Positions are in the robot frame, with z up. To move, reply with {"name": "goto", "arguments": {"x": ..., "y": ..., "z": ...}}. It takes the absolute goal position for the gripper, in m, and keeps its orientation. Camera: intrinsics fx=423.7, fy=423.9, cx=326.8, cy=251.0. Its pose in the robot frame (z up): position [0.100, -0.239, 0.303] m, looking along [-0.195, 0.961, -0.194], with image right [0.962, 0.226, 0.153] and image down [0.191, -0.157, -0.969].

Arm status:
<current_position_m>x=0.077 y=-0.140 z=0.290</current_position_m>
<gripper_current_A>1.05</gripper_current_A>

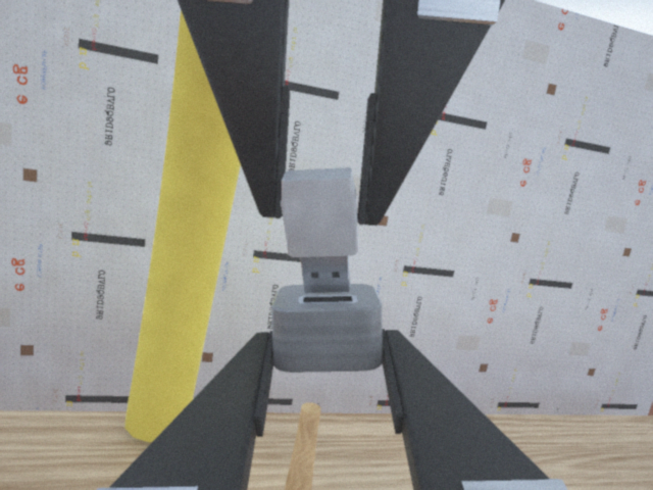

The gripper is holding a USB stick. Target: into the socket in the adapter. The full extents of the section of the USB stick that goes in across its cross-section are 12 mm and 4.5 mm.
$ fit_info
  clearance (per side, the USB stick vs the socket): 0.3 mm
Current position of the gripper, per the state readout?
x=0.077 y=-0.140 z=0.290

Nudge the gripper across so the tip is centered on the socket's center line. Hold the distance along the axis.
{"name": "goto", "arguments": {"x": 0.078, "y": -0.144, "z": 0.290}}
